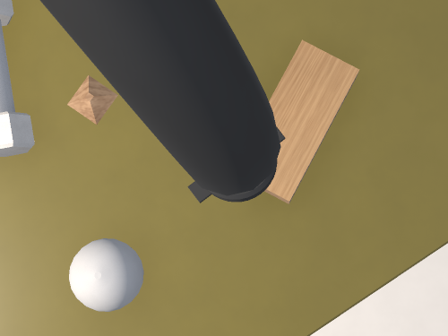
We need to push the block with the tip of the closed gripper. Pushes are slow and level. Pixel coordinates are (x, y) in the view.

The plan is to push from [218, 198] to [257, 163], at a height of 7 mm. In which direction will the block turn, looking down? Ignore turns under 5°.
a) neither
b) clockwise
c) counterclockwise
a
